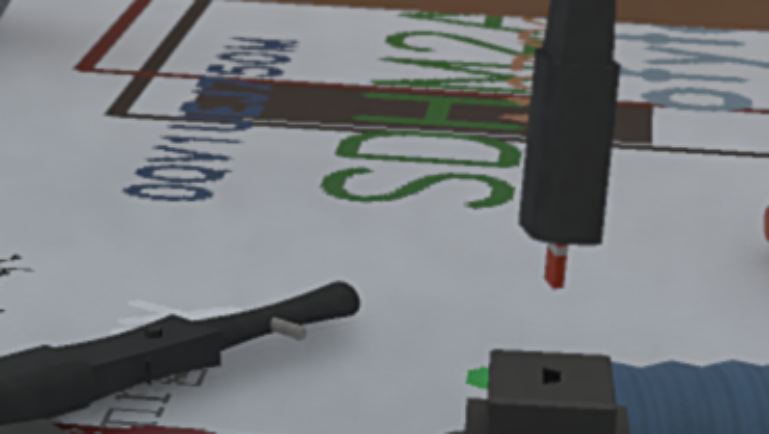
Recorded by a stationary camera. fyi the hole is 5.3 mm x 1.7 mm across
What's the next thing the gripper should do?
Swing the held object's upper end 2.1° to the left and 4.0° nearer to the camera, pivoting on its tip. Turn it 9.6° clockwise, as seen from its upper end. Move the held object 3.3 mm further from the camera. Then slide it straight in.
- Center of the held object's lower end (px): [554, 284]
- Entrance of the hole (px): [551, 375]
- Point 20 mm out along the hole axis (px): [565, 172]
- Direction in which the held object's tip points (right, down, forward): [-0.08, 0.96, 0.25]
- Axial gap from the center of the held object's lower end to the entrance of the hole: 10.0 mm
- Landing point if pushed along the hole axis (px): [547, 386]
